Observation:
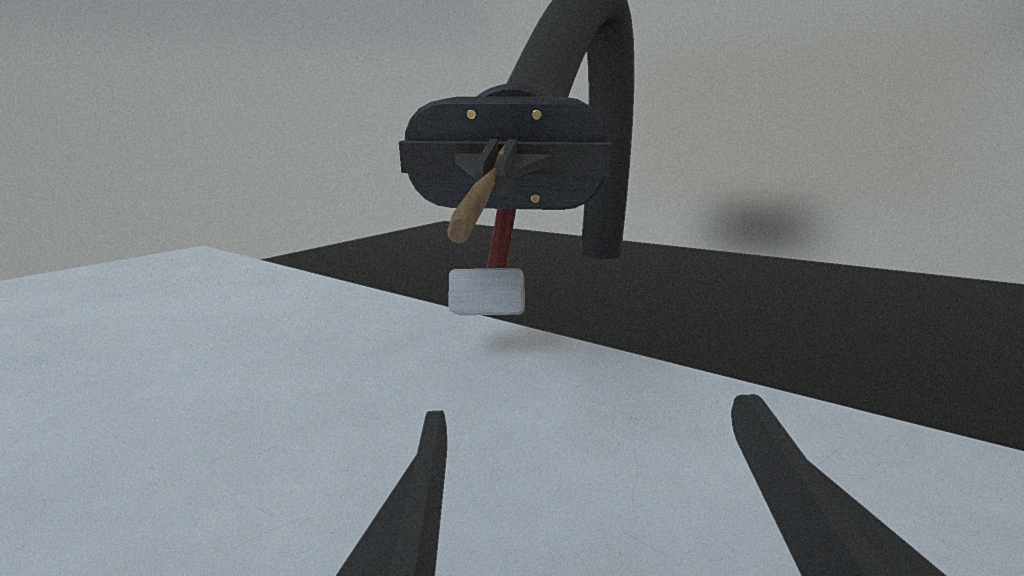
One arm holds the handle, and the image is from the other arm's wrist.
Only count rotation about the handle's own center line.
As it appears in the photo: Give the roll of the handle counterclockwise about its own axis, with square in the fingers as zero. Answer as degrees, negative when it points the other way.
-19

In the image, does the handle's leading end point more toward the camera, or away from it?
toward
